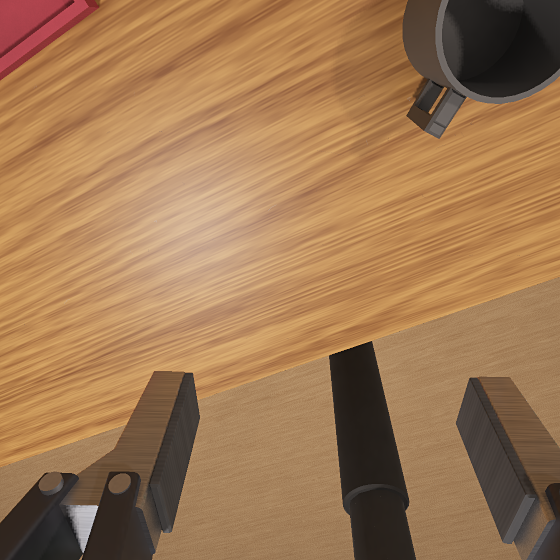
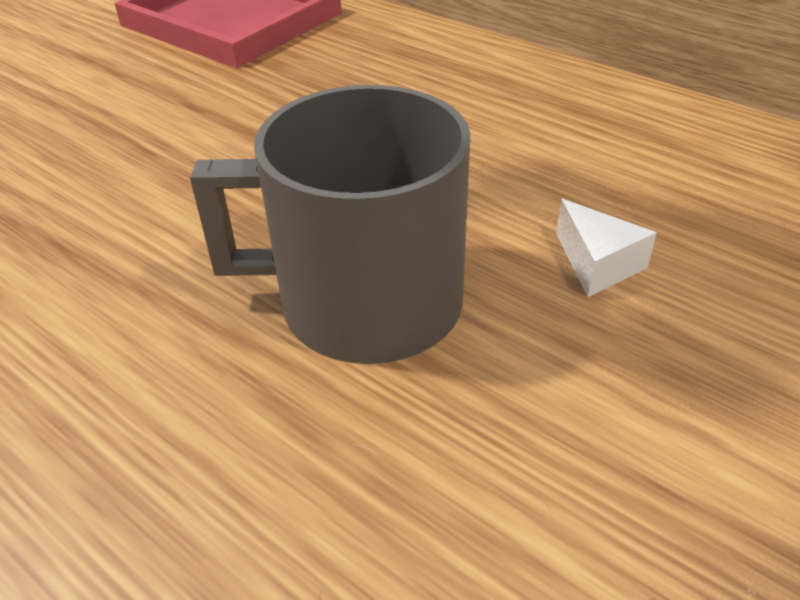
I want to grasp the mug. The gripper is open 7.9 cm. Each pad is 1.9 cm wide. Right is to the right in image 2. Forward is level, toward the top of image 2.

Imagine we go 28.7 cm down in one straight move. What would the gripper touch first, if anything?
The table
